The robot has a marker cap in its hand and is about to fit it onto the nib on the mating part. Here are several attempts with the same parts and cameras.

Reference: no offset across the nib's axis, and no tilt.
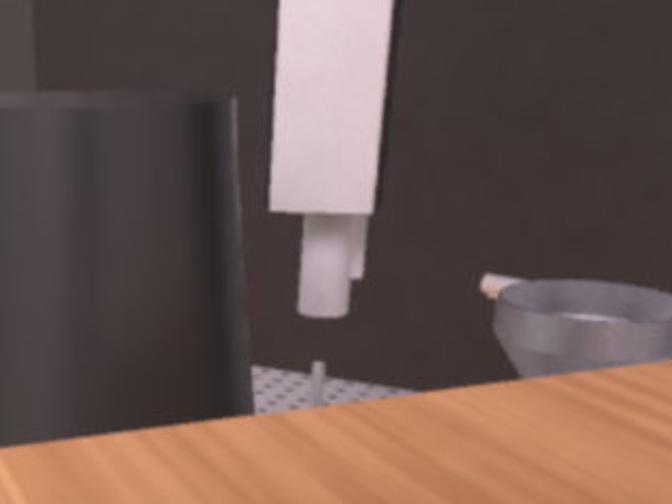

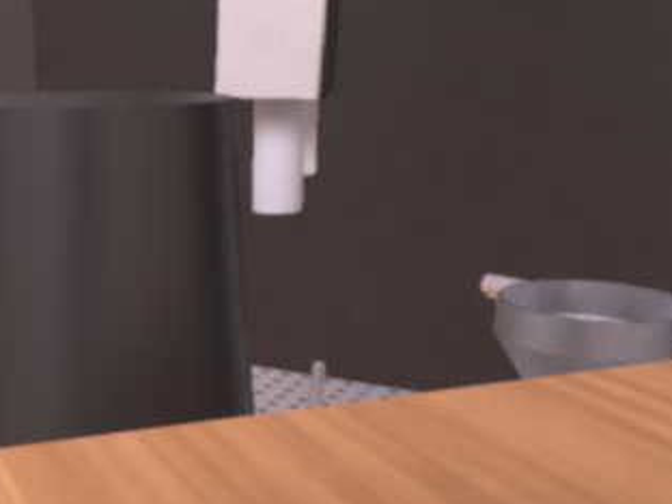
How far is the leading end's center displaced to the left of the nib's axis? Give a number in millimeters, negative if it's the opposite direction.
10.3

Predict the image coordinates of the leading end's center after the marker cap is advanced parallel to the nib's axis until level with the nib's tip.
(269, 352)

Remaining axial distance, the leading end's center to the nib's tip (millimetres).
29.2 mm

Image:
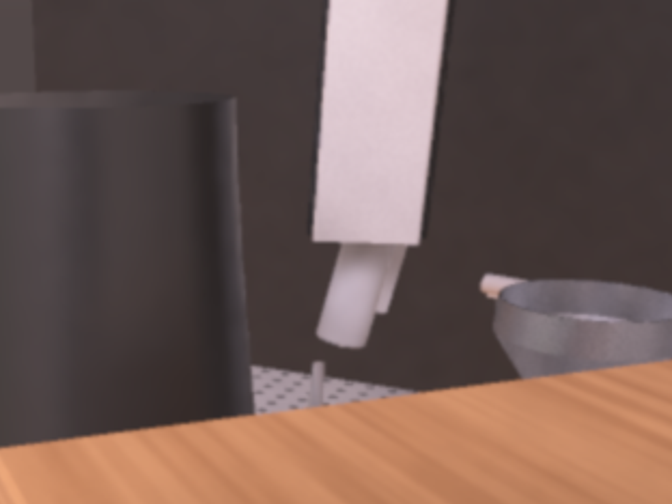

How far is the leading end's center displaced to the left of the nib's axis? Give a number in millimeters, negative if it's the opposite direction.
-3.9

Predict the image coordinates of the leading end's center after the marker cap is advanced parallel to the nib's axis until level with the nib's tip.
(337, 371)

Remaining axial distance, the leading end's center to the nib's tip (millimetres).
6.4 mm

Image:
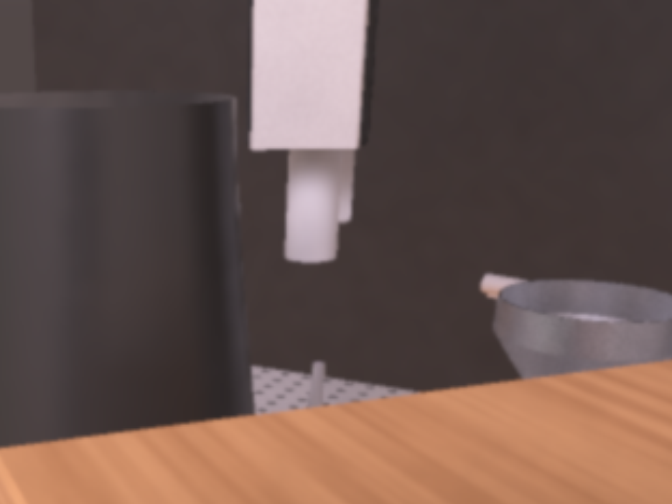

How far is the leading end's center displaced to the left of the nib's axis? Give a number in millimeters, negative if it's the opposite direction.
3.1

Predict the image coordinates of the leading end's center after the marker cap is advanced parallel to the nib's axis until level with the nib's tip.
(302, 366)

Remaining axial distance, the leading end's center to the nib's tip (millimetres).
21.8 mm

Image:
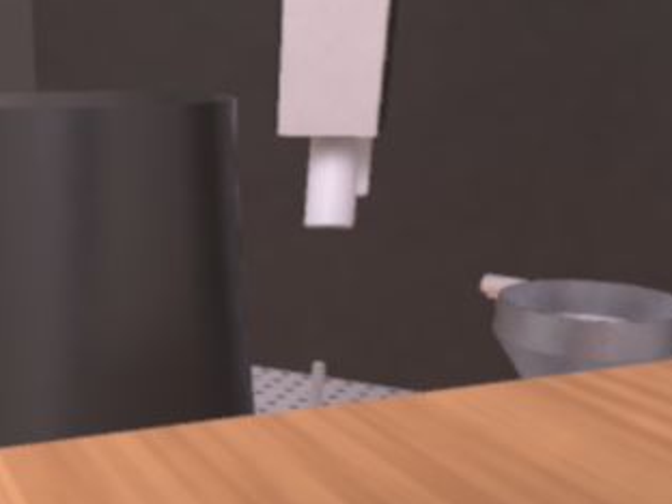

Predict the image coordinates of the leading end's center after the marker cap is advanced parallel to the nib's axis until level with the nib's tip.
(319, 348)

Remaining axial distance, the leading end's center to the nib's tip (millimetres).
25.5 mm

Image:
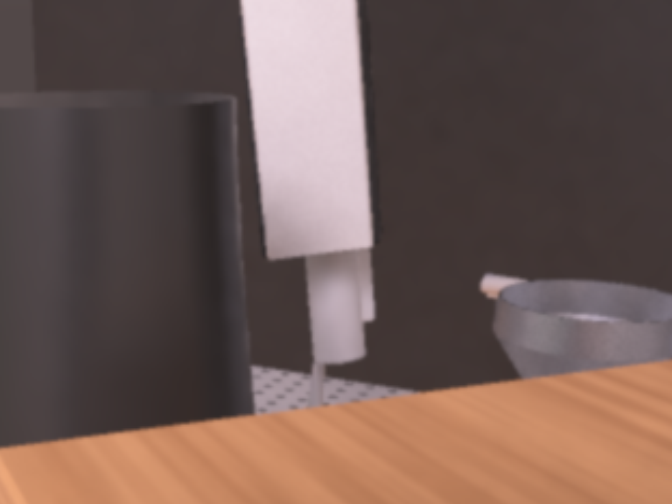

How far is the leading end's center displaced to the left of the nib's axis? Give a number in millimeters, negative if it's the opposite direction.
-4.0

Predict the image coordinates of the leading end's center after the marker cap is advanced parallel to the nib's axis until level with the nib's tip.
(337, 376)

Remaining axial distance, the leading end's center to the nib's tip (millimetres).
3.8 mm

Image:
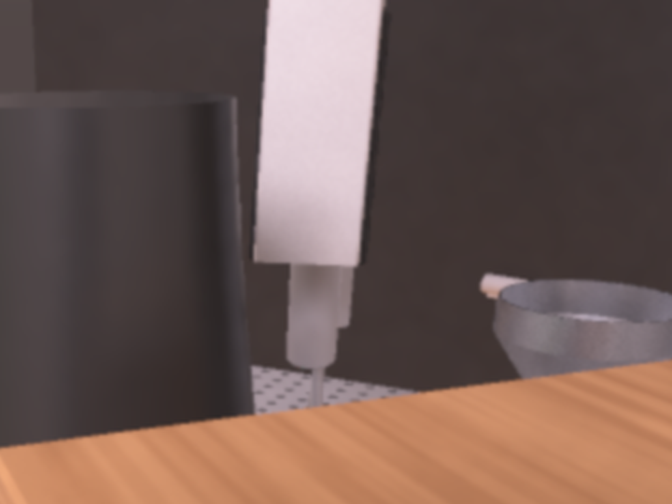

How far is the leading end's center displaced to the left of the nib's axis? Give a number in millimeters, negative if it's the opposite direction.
1.6

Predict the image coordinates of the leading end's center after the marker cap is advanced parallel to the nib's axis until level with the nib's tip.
(310, 363)

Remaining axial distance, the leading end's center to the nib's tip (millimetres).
1.1 mm

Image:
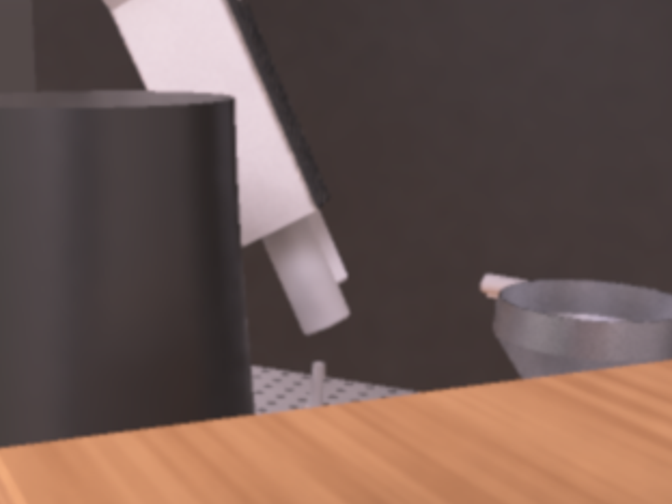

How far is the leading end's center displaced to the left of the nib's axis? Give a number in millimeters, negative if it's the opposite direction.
-1.1

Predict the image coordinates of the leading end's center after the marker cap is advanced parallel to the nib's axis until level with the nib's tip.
(324, 364)

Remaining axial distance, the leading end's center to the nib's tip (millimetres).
8.4 mm
